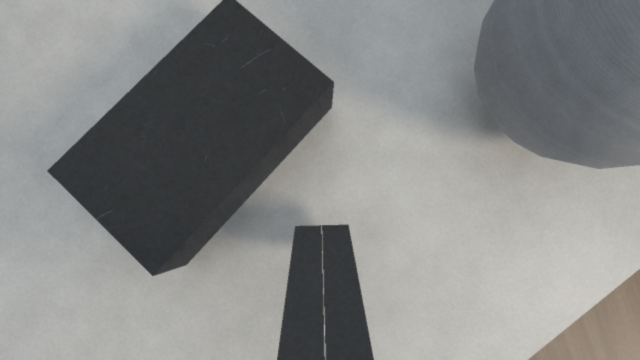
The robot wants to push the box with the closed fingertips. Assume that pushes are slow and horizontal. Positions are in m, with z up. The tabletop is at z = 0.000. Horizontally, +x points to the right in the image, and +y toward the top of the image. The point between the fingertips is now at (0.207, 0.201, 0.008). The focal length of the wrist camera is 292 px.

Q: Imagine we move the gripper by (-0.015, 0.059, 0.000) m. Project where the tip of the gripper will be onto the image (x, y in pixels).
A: (281, 81)

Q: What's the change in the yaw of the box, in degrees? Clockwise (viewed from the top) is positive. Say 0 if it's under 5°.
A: -31

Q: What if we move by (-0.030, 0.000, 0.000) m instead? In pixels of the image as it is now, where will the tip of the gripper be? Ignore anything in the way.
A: (237, 239)
